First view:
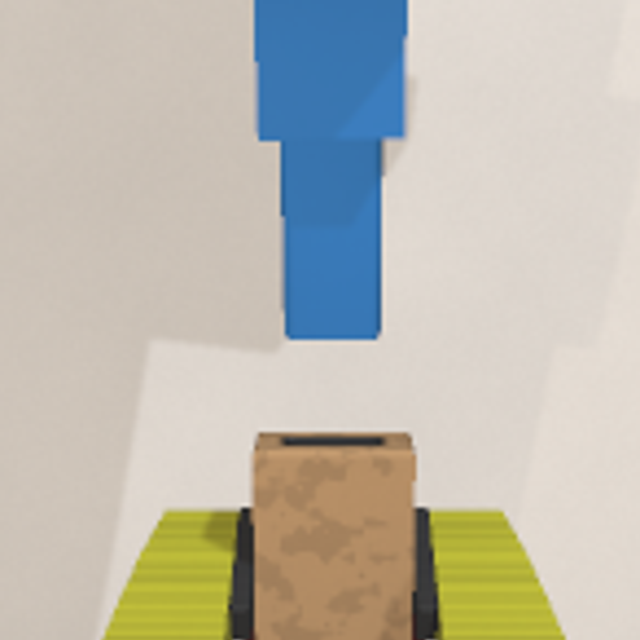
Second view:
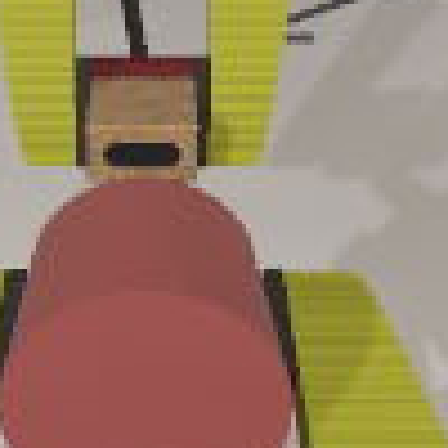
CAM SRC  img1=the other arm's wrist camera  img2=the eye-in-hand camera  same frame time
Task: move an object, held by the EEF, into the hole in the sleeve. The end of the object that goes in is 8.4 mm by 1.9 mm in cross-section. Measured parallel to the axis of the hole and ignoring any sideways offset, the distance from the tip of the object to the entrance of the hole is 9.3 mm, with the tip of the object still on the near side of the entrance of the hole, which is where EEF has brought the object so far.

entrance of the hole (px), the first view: [333, 441]
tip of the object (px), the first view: [332, 337]
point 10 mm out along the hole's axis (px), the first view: [333, 329]
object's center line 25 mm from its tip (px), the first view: [330, 32]
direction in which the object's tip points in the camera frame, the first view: [0.00, 0.90, 0.43]
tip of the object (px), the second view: [142, 185]
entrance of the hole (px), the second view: [142, 155]
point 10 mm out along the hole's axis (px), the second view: [141, 188]
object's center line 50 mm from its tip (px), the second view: [144, 346]
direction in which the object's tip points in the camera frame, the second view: [0.01, -0.31, 0.95]
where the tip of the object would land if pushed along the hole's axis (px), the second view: [143, 155]
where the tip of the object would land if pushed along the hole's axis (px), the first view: [332, 441]

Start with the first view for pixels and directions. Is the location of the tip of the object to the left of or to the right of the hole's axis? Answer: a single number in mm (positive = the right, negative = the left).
0

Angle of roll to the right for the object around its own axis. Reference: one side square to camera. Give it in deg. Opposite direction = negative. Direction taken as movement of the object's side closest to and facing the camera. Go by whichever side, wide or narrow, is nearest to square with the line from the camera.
0

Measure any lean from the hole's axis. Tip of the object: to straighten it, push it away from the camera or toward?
Toward

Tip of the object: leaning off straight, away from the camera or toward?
Away
